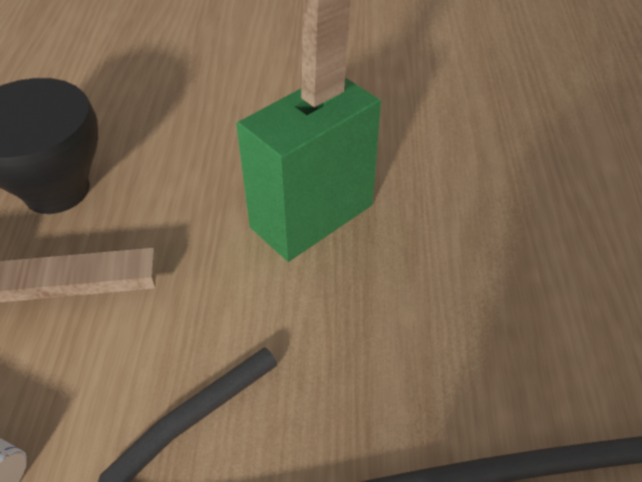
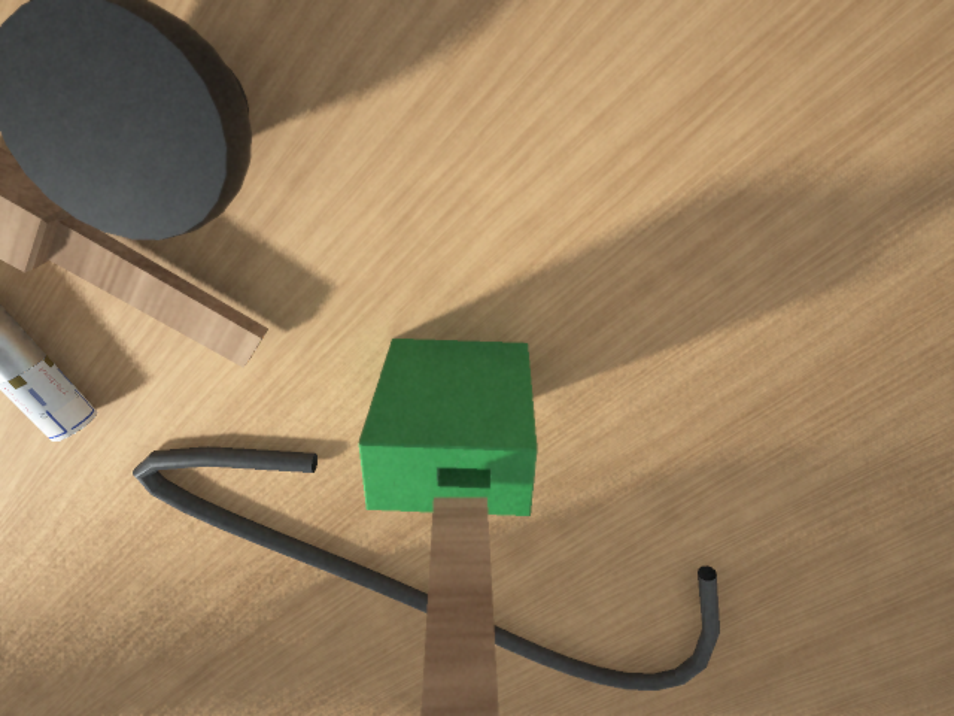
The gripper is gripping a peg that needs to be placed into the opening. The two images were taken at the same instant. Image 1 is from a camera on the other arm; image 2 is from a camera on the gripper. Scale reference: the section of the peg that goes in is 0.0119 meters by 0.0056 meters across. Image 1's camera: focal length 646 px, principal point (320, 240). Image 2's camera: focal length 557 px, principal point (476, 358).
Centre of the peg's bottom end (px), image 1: (322, 94)
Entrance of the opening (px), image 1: (315, 102)
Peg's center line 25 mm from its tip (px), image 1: (326, 15)
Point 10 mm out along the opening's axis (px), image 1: (315, 74)
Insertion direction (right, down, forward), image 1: [0.00, 0.65, 0.76]
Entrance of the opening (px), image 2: (463, 478)
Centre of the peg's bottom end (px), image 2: (460, 506)
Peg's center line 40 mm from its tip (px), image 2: (460, 691)
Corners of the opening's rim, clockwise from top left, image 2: (436, 467), (491, 469), (490, 488), (437, 486)
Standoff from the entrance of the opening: 5 mm
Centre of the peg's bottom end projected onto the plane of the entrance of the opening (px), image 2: (461, 489)
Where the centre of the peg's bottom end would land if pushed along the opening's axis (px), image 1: (322, 108)
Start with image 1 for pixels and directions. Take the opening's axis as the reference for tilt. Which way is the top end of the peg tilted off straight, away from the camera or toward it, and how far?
Away from the camera, 2 degrees
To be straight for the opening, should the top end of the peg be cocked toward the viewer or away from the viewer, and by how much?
Toward the viewer, 2°
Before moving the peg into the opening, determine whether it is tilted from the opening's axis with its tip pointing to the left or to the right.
Left
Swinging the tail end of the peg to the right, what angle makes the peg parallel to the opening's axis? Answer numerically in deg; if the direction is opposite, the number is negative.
-2
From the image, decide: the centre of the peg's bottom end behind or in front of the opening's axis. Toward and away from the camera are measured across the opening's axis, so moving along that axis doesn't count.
In front
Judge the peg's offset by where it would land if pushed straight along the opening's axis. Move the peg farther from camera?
Yes
